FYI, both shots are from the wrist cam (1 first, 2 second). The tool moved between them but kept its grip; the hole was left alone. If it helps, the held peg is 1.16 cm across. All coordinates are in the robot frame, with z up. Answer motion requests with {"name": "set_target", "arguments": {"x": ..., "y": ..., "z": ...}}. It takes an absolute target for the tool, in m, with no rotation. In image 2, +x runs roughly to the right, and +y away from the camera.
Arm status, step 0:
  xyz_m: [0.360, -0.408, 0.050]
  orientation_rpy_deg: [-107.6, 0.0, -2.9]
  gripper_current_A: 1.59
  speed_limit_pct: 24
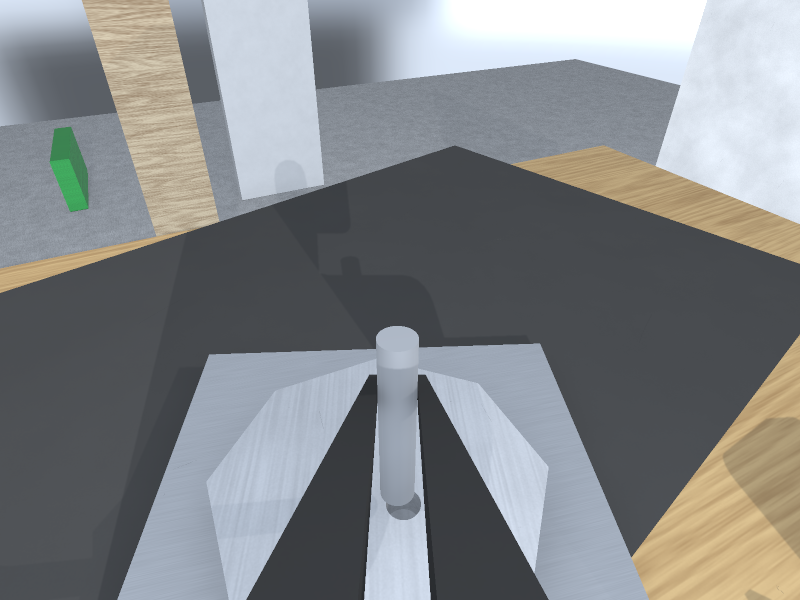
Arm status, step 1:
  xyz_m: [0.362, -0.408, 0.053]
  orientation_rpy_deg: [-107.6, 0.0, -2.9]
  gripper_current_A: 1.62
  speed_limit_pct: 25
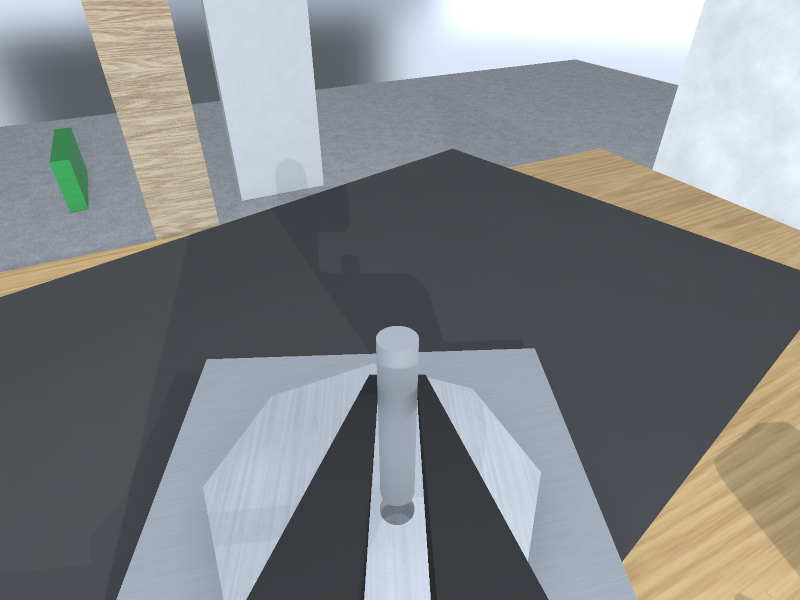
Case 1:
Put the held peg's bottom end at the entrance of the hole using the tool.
{"name": "set_target", "arguments": {"x": 0.362, "y": -0.408, "z": 0.042}}

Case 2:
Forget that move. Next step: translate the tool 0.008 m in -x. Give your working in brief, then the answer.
Now at [0.362, -0.408, 0.053]
Move by [-0.008, 0.000, 0.000]
x: 0.362 - 0.008 = 0.354
y: -0.408 + 0.000 = -0.408
z: 0.053 + 0.000 = 0.053
Final answer: {"name": "set_target", "arguments": {"x": 0.354, "y": -0.408, "z": 0.053}}

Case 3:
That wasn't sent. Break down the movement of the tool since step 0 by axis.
[0.002, 0.000, 0.003]

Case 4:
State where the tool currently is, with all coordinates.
[0.362, -0.408, 0.053]
